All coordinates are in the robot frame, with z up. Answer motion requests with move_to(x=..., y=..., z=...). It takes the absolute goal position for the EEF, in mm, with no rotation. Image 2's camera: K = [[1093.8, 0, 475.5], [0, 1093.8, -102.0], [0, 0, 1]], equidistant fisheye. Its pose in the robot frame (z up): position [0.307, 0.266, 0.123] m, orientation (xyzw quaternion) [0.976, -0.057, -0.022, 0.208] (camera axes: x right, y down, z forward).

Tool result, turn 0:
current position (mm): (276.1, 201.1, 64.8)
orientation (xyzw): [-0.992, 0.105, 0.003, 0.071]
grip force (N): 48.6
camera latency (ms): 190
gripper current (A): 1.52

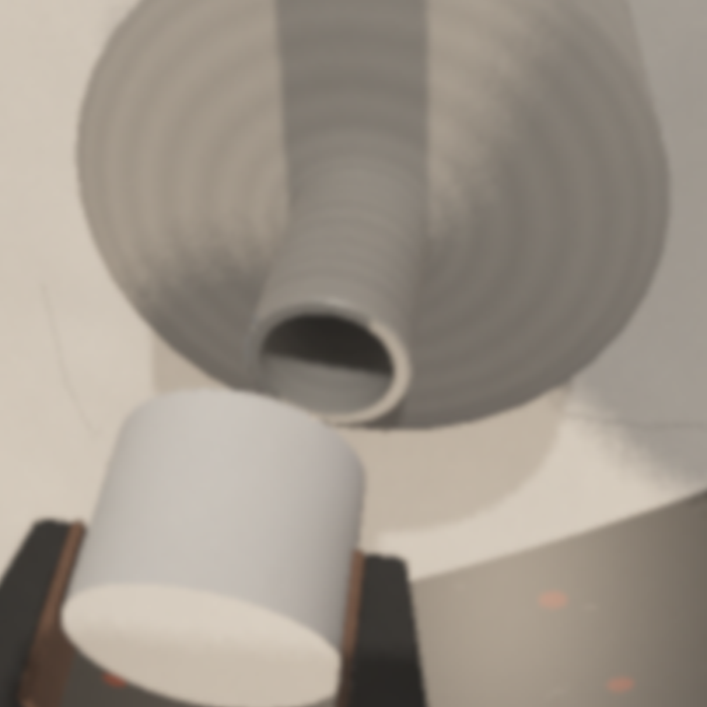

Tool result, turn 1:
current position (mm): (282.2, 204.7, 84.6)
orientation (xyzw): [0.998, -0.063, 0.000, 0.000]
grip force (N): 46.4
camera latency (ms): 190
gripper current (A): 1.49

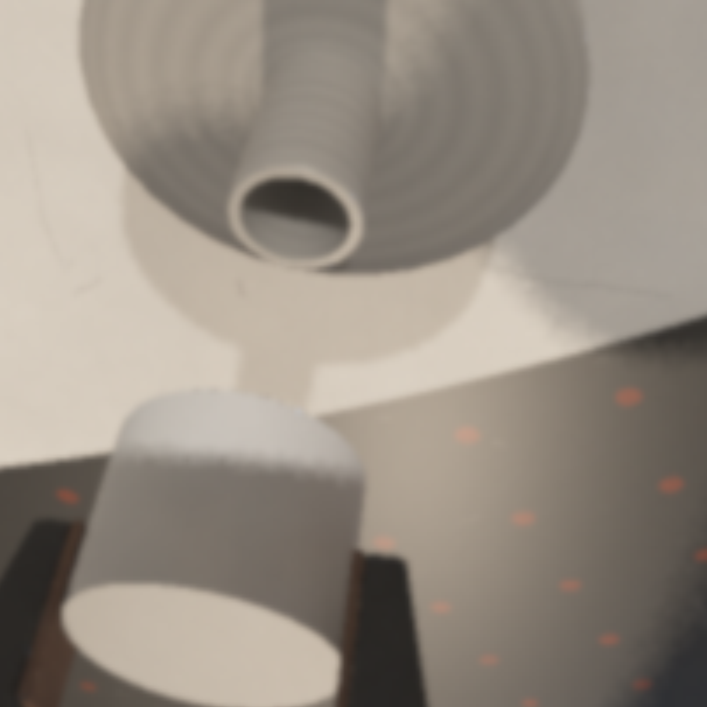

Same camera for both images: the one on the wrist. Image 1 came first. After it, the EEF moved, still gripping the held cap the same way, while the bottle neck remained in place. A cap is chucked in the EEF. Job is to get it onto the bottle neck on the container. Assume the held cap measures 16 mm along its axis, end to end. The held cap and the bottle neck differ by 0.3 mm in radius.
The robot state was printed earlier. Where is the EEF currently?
(282.2, 204.7, 84.6)
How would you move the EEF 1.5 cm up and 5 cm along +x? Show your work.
Now at (282.2, 204.7, 84.6)
Move by (50.0, 0.0, 15.0)
x: 282.2 + 50.0 = 332.2
y: 204.7 + 0.0 = 204.7
z: 84.6 + 15.0 = 99.6
So: move_to(x=332.2, y=204.7, z=99.6)
